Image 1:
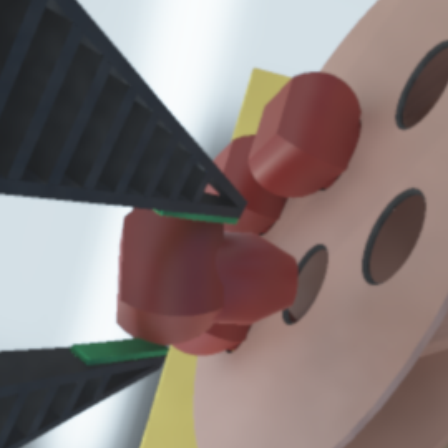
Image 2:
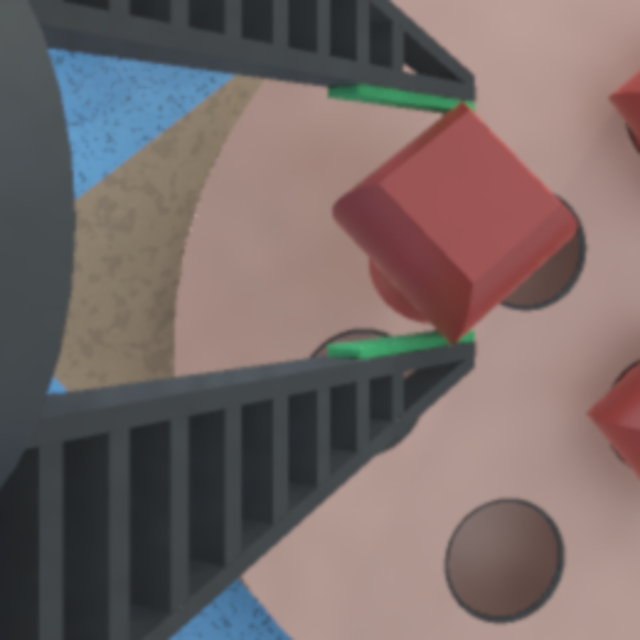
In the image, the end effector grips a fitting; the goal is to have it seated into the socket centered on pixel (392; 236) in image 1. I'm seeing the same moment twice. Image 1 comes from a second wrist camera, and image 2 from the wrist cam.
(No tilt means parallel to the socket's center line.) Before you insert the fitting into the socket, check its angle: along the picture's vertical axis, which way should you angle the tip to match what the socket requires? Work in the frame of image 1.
Down
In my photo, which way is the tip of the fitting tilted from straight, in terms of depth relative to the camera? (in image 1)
Toward the camera
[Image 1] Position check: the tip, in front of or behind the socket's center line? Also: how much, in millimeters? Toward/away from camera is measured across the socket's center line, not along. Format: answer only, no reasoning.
13 mm behind
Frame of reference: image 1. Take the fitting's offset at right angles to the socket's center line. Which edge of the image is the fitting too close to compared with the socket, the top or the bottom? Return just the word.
bottom
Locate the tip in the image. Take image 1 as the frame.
(291, 281)
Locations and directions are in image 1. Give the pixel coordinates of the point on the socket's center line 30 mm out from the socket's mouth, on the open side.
(280, 182)
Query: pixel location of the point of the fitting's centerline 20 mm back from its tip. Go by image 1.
(211, 276)
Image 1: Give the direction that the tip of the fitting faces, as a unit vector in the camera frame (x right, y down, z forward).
[0.98, 0.06, 0.17]
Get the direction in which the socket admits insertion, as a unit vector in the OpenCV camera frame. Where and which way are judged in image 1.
[0.88, 0.38, 0.27]
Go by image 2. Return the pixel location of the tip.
(421, 280)
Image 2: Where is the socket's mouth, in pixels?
(362, 393)
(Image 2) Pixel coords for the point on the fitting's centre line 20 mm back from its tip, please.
(442, 243)
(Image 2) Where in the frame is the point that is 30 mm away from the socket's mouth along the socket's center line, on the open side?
(389, 418)
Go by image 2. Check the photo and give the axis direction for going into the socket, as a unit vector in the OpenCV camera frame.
[-0.26, 0.00, 0.96]
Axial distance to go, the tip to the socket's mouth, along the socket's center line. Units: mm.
13 mm
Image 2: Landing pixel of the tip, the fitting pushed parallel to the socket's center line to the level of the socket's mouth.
(408, 277)
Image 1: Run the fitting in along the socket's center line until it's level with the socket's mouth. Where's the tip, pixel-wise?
(335, 301)
